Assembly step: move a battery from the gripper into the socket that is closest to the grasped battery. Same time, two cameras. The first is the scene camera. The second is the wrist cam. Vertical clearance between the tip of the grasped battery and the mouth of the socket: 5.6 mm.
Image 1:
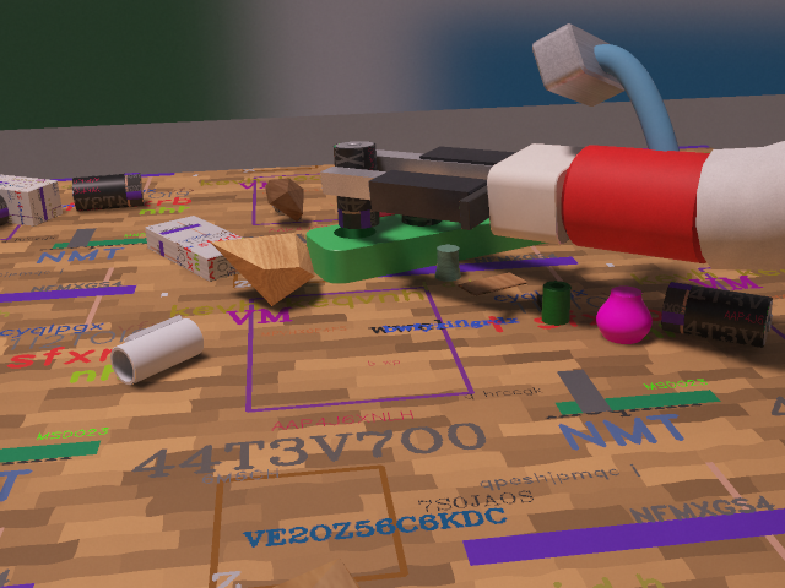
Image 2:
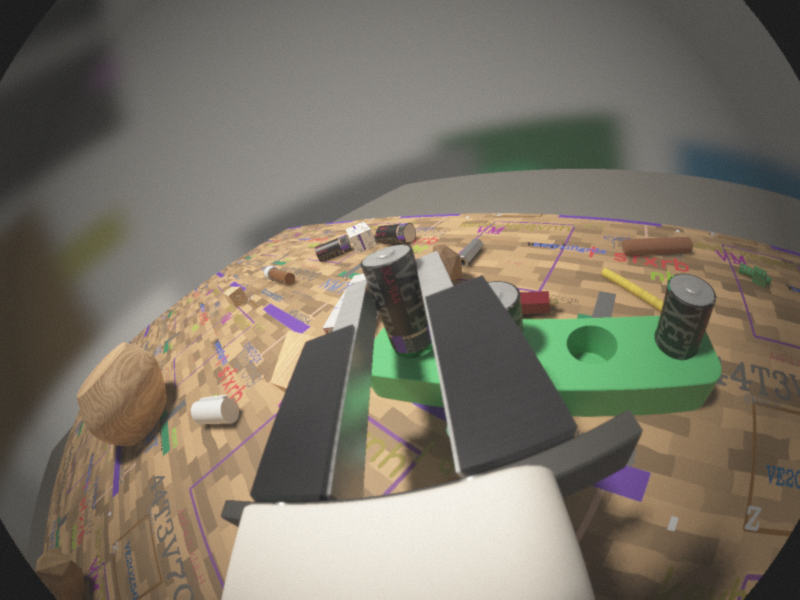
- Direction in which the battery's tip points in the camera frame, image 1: [0.05, 0.95, 0.32]
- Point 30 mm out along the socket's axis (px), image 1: [353, 185]
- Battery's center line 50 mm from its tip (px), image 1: [354, 144]
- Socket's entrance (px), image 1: [354, 231]

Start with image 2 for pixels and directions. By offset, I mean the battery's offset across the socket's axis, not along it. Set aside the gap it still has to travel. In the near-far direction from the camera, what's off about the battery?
It's too near the camera.

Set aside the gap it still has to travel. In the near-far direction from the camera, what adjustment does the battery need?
Move it farther from the camera.
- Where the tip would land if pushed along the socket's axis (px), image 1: [359, 232]
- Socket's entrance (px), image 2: [415, 341]
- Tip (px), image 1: [359, 224]

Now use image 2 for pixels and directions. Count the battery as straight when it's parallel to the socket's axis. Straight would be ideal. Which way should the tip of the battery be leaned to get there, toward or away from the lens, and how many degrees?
Away from the lens, 3°

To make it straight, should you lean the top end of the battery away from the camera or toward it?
toward
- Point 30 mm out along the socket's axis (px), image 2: [398, 299]
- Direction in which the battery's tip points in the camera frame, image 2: [0.28, 0.85, 0.45]
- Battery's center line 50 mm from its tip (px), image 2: [385, 255]
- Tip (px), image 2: [413, 338]
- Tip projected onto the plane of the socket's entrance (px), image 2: [416, 345]

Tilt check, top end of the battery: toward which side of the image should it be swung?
Left

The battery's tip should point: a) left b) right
b

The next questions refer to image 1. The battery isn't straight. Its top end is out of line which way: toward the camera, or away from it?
away

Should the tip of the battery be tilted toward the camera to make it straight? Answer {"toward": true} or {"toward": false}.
{"toward": false}
